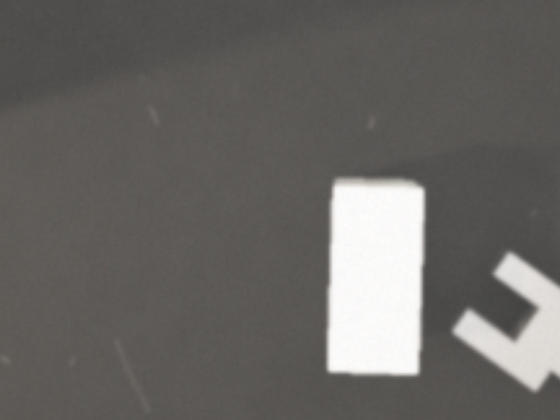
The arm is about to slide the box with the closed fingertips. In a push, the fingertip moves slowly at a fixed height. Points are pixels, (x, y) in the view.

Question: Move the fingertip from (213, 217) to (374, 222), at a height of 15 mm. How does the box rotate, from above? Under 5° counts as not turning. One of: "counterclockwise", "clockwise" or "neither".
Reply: clockwise
